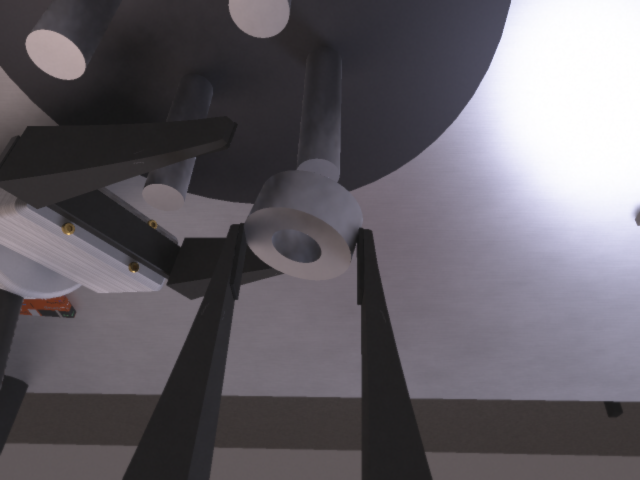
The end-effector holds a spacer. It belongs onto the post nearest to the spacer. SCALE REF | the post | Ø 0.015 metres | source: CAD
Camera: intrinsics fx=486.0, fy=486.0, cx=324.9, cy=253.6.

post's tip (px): (317, 174)

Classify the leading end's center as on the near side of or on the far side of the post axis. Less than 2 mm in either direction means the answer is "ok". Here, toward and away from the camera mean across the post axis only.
near side

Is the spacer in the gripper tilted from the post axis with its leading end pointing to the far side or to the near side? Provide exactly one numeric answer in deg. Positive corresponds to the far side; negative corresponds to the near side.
0
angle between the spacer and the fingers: 14°
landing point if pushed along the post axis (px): (313, 168)

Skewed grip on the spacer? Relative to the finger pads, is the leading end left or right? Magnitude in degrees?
right, 14°
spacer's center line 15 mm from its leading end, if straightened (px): (308, 248)
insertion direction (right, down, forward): [0.03, -0.82, 0.58]

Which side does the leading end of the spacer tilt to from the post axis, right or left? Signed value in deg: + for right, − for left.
14
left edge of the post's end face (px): (296, 173)
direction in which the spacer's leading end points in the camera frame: [0.27, -0.77, 0.57]
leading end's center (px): (311, 209)
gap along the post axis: 18.2 mm
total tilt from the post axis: 14°
